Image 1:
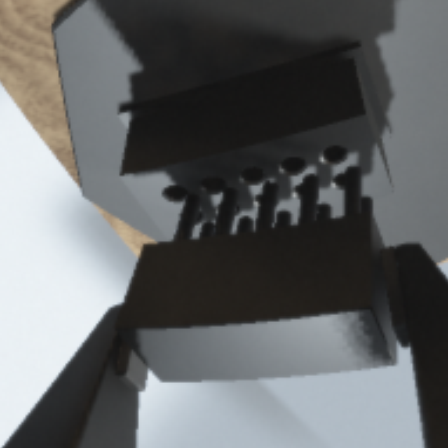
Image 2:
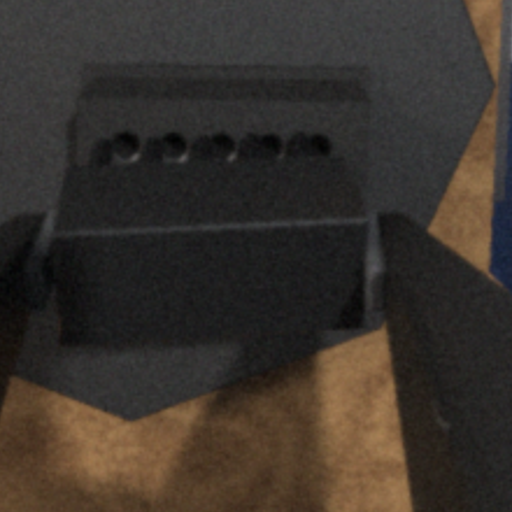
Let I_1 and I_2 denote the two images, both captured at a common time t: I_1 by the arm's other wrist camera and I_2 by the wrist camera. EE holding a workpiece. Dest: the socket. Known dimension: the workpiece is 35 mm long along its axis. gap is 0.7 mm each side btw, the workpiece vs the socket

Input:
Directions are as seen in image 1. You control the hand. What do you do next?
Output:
Swing the workpiece's tail end 8.5° right and 6.4° to the far side, pivoting on its leading end. Move the workpiece 0.003 m left and 0.001 m to the near side. Then guide it straight in.
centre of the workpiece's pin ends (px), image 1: (277, 201)
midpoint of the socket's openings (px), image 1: (259, 188)
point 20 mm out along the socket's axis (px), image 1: (262, 275)
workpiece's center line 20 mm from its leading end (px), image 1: (264, 282)
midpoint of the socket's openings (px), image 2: (221, 170)
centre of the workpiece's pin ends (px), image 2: (202, 165)
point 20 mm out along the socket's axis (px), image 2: (215, 213)
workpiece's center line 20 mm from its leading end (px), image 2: (208, 227)
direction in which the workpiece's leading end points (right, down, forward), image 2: [-0.11, -0.30, 0.95]
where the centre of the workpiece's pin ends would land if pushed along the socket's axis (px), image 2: (203, 160)
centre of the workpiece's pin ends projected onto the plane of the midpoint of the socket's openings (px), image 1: (277, 190)
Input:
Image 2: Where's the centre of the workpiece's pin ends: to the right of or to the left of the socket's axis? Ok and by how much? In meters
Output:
0.003 m left
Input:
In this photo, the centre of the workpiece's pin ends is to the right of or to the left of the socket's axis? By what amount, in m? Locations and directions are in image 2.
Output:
0.003 m left
